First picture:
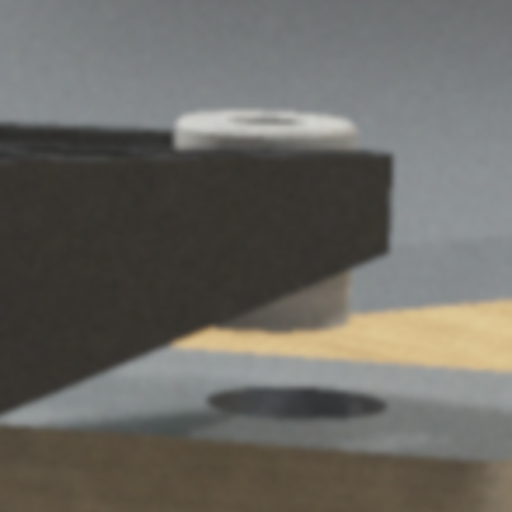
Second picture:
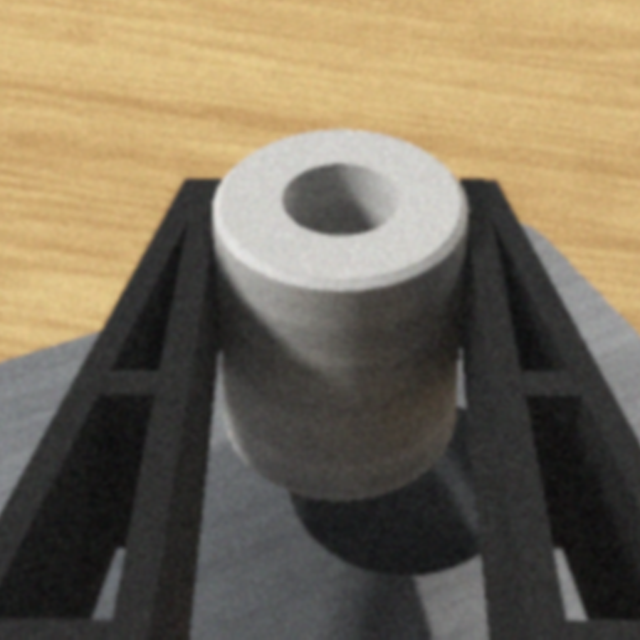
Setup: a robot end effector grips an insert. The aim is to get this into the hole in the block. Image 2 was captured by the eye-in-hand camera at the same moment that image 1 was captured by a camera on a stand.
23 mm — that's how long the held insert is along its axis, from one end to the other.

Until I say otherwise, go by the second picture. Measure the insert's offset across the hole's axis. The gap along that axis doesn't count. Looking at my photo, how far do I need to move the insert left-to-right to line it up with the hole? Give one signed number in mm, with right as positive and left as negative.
+5.7 mm
